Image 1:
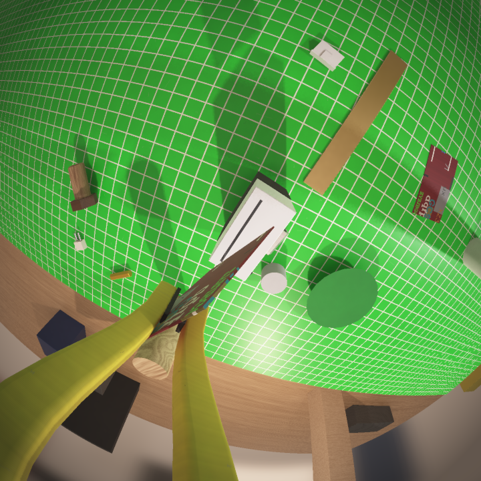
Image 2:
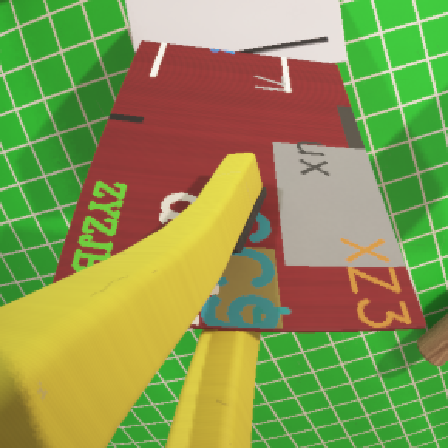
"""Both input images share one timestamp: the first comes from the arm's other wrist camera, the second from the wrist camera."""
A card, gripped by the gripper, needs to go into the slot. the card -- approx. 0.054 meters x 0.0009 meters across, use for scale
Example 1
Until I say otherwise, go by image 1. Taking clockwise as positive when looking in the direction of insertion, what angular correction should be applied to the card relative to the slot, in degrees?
-18°

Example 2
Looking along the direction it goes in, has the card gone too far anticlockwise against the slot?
No

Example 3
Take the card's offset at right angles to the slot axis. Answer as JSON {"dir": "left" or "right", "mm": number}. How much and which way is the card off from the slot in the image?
{"dir": "right", "mm": 2.6}

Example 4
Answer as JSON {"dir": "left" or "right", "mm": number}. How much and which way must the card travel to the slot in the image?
{"dir": "left", "mm": 2.6}

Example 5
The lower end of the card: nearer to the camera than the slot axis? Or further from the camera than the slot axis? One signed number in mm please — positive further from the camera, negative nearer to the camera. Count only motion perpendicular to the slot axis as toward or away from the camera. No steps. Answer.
+3.4

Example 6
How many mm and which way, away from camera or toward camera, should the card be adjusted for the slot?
3.4 mm toward the camera.

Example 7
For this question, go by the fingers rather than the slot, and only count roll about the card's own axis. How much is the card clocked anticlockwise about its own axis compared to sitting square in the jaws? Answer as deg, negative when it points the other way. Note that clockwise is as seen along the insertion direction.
-18

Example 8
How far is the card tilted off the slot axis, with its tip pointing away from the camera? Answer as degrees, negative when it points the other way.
+4

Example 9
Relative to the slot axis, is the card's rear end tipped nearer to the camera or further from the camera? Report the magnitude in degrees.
nearer, 4°

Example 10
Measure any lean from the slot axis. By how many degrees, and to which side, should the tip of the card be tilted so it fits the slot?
14° to the left

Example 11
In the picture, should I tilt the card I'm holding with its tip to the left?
Yes
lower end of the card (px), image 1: [239, 250]
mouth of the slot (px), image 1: [239, 232]
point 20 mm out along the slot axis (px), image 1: [236, 245]
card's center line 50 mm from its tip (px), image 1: [201, 287]
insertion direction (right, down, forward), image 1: [0.10, -0.41, 0.91]
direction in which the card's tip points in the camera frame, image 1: [0.32, -0.28, 0.91]
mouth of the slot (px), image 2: [239, 53]
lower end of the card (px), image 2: [239, 53]
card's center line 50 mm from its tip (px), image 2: [236, 169]
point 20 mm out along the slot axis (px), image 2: [233, 67]
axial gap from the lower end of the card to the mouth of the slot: 19.7 mm
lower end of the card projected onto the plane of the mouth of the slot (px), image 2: [245, 41]
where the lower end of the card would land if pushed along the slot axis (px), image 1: [242, 237]

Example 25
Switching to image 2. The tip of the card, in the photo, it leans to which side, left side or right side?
left
